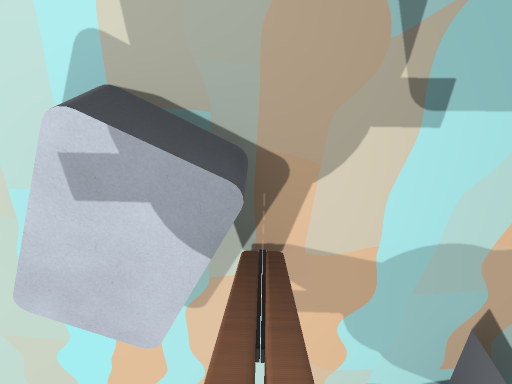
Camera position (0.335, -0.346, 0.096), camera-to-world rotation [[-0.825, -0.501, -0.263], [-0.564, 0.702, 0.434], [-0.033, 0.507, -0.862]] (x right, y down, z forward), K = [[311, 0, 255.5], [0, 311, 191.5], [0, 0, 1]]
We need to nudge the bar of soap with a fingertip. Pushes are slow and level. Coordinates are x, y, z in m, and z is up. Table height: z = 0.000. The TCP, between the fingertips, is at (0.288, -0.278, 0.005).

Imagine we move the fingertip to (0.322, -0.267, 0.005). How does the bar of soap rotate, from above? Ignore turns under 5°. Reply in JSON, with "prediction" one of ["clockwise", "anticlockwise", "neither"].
{"prediction": "neither"}

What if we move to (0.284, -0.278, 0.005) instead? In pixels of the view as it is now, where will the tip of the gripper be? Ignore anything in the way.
(271, 262)

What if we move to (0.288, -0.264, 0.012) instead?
(242, 291)

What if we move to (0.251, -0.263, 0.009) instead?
(313, 325)

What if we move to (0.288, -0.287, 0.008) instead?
(276, 248)
